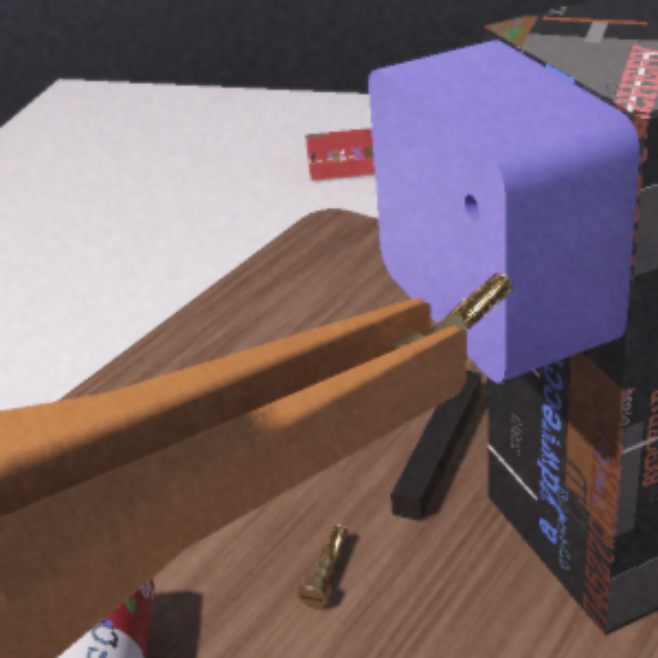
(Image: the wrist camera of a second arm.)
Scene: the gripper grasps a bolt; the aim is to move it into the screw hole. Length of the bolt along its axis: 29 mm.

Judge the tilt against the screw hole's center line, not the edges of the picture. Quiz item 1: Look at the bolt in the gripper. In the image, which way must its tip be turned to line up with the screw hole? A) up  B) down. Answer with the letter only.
B

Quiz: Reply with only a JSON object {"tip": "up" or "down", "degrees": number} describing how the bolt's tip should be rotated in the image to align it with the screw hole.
{"tip": "down", "degrees": 17.6}

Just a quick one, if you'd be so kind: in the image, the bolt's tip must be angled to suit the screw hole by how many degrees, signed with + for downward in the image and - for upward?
+17.6°

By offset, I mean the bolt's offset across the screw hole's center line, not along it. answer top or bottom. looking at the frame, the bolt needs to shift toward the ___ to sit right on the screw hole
top

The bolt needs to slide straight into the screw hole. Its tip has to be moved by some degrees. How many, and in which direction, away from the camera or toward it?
12.1 degrees, toward the camera.

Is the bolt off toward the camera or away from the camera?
toward the camera
